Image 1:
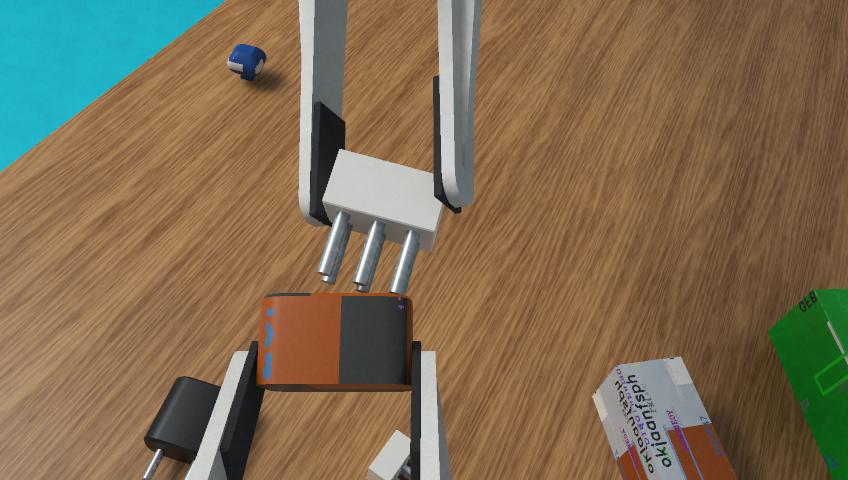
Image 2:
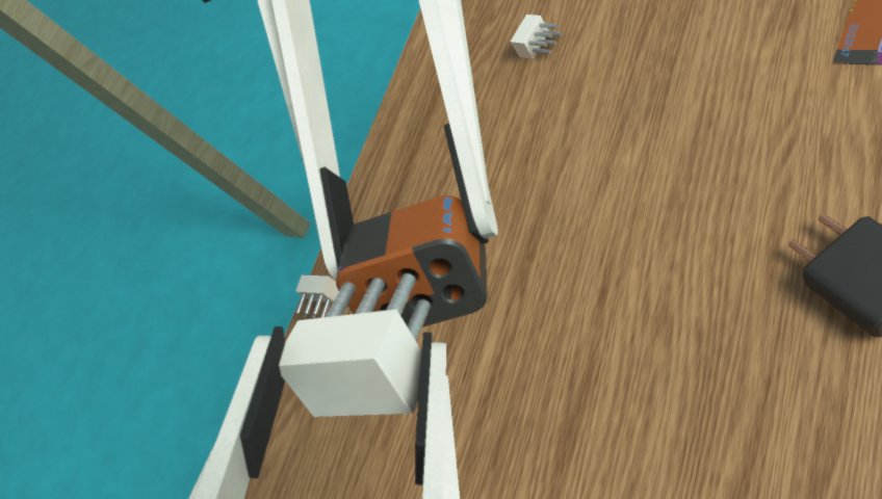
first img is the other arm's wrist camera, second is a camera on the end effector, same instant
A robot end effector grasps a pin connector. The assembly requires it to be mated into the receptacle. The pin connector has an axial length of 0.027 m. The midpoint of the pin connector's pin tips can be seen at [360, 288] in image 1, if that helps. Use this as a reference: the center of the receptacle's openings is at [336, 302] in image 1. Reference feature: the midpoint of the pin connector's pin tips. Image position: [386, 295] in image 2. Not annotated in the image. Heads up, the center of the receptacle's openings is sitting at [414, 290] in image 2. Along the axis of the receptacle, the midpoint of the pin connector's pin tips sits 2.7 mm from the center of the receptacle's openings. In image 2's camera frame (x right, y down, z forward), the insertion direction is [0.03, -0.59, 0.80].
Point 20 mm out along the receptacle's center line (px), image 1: [339, 217]
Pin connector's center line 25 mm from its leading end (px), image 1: [392, 185]
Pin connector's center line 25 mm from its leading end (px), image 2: [345, 381]
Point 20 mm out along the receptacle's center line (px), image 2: [408, 351]
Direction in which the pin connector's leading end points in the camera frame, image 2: [0.27, -0.65, 0.71]
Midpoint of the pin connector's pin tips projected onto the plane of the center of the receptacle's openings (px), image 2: [387, 288]
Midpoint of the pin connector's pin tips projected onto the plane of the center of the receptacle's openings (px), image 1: [360, 300]

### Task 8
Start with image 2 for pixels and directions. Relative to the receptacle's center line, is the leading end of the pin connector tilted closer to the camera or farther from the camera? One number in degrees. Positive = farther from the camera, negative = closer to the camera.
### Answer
-8

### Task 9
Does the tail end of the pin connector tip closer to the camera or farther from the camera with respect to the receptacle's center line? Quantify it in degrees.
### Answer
Farther, 8 degrees

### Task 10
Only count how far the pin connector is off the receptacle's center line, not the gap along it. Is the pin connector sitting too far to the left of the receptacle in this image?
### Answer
Yes

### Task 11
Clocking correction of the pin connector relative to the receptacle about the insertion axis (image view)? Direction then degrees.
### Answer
CW 2 deg

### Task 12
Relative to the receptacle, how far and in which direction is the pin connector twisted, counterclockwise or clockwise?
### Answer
It's twisted 2° counterclockwise.

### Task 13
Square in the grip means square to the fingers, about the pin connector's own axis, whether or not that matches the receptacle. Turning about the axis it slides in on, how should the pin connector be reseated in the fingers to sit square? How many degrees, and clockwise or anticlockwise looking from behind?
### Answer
26 degrees clockwise

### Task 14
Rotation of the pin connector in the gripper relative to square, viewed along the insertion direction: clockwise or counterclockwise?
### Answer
Counterclockwise

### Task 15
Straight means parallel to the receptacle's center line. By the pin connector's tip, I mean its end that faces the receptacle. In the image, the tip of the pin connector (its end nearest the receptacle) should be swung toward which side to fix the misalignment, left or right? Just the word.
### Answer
left

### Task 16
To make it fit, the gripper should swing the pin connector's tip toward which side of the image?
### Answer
Left

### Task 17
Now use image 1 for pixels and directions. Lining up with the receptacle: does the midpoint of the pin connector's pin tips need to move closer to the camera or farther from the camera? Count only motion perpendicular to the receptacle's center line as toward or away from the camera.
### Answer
Farther

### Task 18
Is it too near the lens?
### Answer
Yes
